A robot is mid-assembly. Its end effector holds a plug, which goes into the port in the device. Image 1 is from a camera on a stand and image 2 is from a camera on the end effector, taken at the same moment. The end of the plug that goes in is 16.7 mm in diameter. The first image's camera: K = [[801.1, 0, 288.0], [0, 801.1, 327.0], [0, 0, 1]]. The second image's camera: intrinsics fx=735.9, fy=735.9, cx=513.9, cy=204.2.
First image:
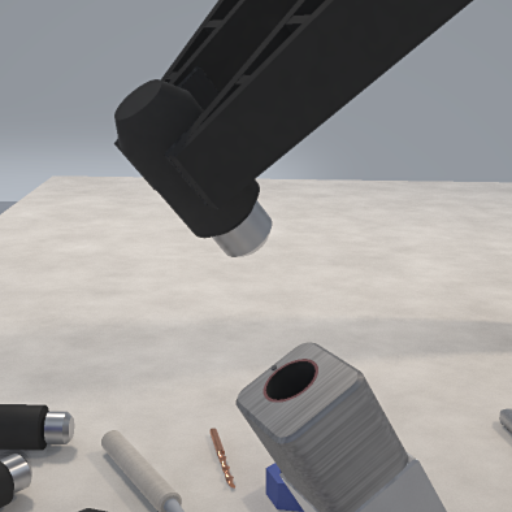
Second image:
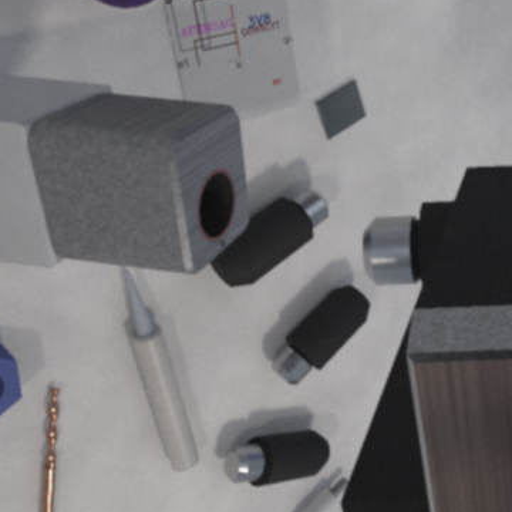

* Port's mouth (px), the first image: (290, 380)
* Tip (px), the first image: (252, 241)
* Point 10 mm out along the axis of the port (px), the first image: (276, 357)
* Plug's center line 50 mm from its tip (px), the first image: (145, 108)
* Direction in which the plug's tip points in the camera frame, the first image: [0.52, 0.61, 0.60]
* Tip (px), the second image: (367, 251)
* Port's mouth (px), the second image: (217, 205)
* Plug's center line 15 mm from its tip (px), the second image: (429, 249)
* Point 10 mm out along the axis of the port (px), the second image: (253, 209)
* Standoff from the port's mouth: 45.4 mm
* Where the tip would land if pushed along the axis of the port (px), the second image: (192, 230)
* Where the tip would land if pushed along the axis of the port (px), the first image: (318, 354)
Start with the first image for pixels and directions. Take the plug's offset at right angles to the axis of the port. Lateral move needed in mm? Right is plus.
-11.8 mm
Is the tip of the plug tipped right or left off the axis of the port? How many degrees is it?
Right, 8°
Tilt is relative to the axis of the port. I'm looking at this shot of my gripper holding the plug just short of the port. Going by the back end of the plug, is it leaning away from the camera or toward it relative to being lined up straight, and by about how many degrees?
Toward the camera, 7°
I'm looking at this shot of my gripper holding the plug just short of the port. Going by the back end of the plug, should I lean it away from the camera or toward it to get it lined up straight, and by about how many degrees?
Away from the camera, 7°
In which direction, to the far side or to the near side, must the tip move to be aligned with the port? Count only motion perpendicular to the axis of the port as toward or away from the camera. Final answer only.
Near side
